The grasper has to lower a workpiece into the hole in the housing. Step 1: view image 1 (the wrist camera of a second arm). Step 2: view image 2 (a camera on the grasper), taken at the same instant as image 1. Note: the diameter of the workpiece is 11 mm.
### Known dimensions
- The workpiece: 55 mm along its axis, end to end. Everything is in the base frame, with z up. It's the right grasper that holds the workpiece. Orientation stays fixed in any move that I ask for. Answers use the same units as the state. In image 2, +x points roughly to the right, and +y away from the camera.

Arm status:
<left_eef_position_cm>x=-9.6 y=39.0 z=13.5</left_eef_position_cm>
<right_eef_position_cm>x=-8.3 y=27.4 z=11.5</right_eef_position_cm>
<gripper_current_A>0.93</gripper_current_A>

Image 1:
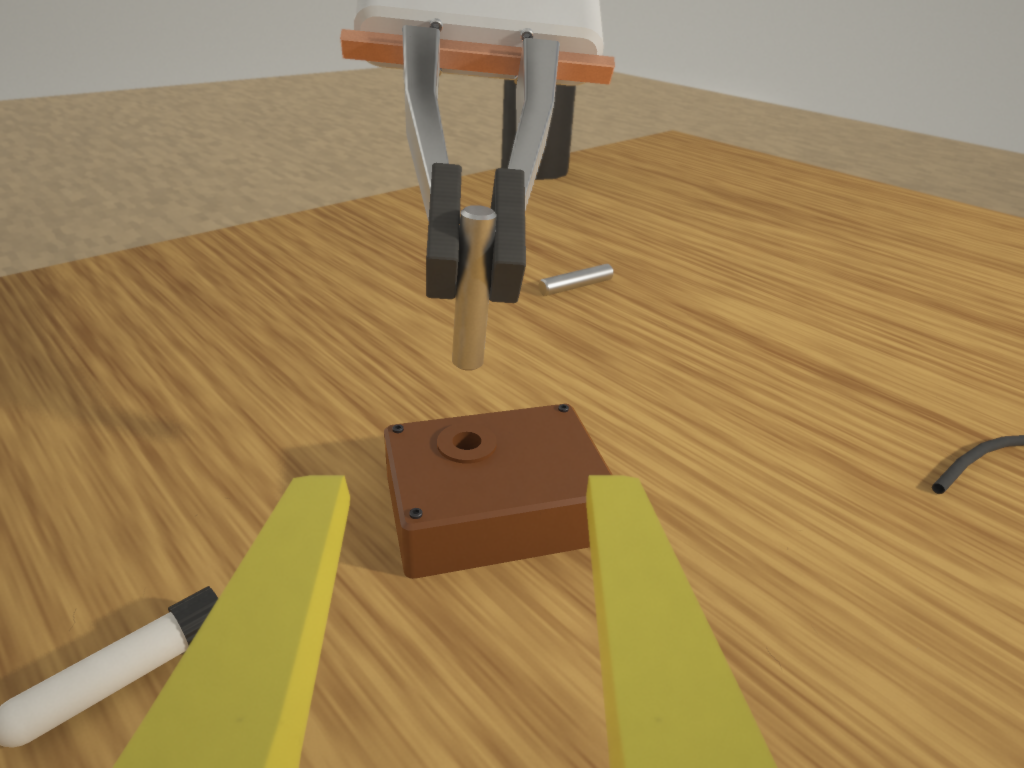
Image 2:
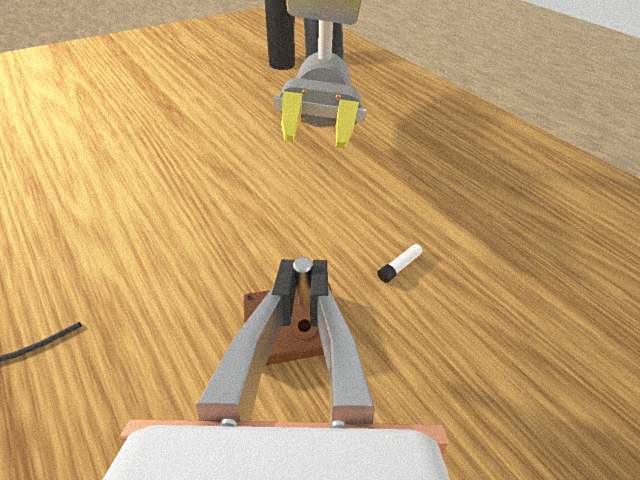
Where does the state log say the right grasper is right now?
x=-8.3 y=27.4 z=11.5
